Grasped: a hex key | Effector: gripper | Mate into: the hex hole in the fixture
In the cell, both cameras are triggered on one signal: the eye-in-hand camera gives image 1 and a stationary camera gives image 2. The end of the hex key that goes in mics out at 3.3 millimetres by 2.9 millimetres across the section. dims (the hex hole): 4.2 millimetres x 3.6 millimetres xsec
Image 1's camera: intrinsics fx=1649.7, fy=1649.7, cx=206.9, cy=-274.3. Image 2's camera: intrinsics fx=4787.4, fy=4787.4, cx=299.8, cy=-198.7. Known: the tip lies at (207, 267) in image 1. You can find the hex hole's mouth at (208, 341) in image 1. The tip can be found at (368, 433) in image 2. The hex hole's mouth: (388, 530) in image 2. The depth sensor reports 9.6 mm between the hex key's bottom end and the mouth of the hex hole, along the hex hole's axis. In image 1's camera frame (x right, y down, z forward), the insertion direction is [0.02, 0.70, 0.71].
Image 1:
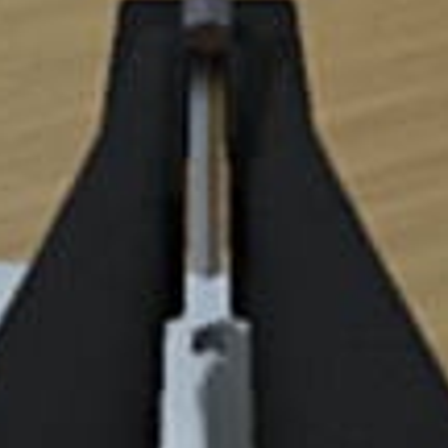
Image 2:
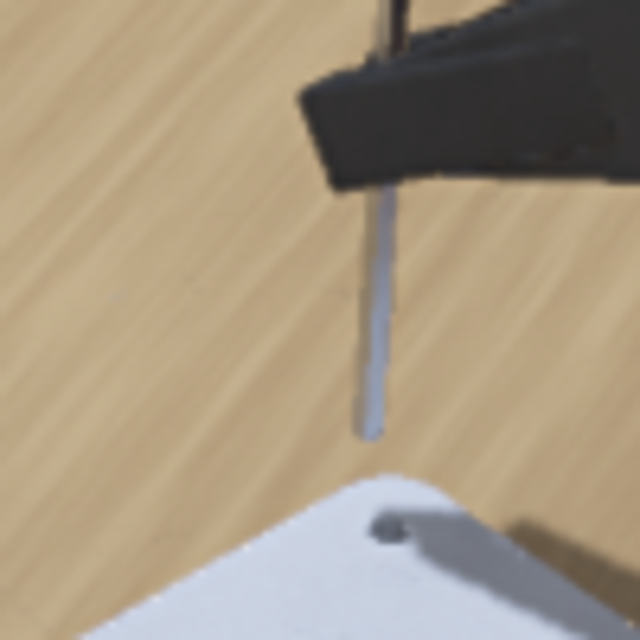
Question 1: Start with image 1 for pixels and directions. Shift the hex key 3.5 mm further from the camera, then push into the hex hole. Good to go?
No. That move goes the wrong way. Tilt the hex key's top 2.8° nearer to the camera, pivoting on its tip. Turn it 4.5° clockwise, as seen from its top. Move the hex key 3.5 mm nearer to the camera. Then guide it straight in.
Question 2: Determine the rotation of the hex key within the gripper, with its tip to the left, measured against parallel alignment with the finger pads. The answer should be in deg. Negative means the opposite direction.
0.0
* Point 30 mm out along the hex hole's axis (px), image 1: (201, 199)
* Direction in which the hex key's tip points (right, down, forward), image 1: [0.00, 0.74, 0.67]
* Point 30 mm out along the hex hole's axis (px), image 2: (412, 273)
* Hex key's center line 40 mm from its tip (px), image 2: (390, 67)
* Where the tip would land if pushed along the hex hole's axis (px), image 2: (360, 513)
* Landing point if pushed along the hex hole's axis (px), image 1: (209, 309)
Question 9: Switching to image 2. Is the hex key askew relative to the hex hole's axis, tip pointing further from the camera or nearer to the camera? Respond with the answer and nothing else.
Nearer
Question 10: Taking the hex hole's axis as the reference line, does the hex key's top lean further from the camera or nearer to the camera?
Further
